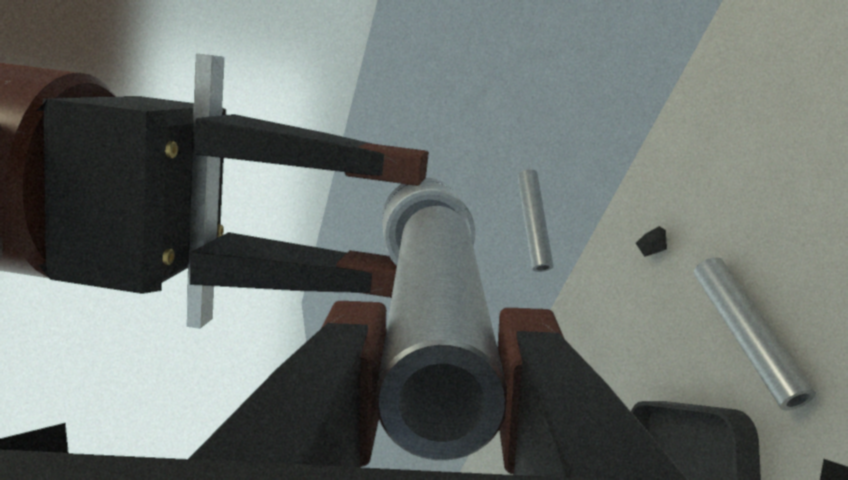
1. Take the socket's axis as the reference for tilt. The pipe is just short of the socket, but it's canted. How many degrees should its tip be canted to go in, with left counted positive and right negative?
+6°
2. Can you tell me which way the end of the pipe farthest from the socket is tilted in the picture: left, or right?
Left
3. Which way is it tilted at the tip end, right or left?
right
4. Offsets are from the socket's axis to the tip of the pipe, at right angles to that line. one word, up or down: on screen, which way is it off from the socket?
up
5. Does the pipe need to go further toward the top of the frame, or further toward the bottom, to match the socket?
Further toward the bottom
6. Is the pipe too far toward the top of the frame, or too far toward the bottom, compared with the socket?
Too far toward the top
